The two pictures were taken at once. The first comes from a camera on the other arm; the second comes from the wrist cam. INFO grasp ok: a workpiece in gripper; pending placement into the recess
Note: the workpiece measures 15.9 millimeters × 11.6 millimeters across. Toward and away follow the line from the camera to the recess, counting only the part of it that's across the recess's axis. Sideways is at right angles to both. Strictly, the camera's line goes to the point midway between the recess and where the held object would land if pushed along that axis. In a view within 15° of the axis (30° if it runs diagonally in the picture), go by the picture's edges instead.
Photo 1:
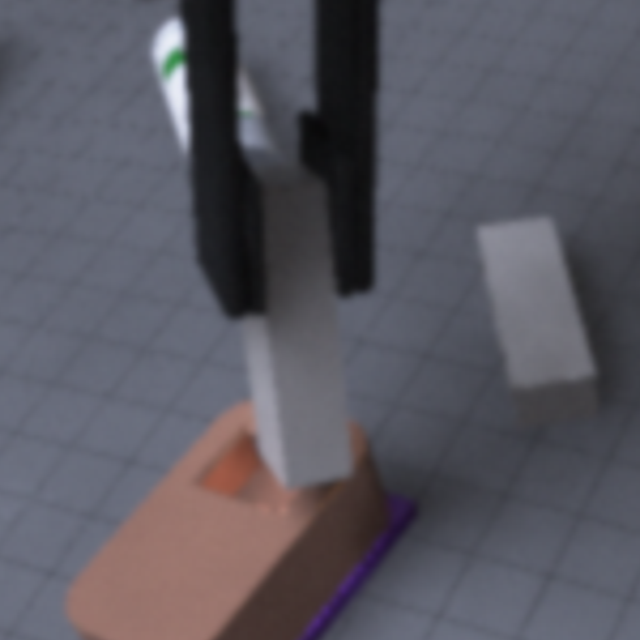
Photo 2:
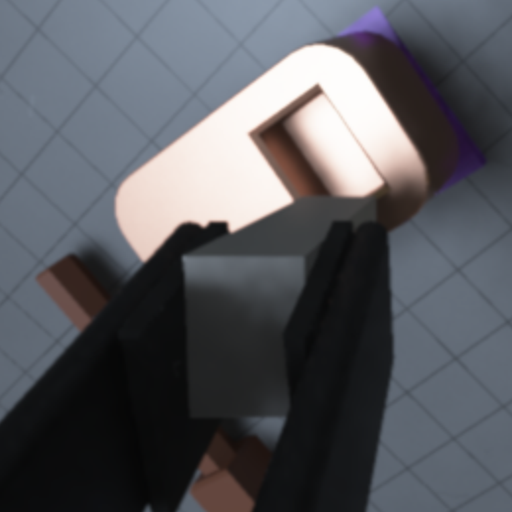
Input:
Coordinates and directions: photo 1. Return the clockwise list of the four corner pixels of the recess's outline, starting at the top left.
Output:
(245, 427), (326, 451), (278, 508), (197, 481)
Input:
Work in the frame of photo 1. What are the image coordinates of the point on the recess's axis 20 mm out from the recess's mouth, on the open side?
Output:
(227, 384)
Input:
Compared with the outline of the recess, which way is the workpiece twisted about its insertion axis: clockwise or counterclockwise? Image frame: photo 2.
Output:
It's twisted clockwise.
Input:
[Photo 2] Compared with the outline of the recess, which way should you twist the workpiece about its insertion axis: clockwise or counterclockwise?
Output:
Twist it counterclockwise.
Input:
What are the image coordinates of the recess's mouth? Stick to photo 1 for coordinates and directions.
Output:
(261, 466)
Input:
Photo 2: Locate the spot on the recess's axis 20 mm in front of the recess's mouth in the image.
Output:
(257, 197)
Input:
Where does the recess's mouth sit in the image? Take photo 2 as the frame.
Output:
(317, 161)
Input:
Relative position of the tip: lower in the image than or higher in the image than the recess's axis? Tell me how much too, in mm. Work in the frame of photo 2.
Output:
13.2 mm lower
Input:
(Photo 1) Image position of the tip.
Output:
(305, 464)
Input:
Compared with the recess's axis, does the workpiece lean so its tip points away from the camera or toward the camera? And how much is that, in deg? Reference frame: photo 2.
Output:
18.2° away
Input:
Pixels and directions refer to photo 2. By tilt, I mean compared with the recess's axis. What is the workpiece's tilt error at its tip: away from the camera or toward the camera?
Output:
The tip is off by 18.2° away from the camera.
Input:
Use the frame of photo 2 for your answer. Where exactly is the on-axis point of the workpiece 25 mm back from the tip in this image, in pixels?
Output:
(306, 278)
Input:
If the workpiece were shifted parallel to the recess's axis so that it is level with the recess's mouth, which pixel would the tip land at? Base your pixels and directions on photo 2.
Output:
(356, 230)
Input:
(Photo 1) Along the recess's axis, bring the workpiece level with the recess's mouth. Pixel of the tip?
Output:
(315, 490)
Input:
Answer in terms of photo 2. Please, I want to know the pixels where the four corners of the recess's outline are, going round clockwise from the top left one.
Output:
(254, 135), (317, 90), (382, 187), (318, 227)
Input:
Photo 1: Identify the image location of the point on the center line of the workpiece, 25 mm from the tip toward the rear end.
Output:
(289, 328)
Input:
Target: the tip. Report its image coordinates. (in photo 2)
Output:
(340, 244)
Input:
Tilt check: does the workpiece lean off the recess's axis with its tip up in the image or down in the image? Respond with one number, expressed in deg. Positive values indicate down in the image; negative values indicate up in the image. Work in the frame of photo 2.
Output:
1.0
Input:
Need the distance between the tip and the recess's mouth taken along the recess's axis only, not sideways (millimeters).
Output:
6.5
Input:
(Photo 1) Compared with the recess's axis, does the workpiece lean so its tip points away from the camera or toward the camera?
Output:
Toward
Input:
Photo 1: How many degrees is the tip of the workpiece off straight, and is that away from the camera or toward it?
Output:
13.2°, toward the camera
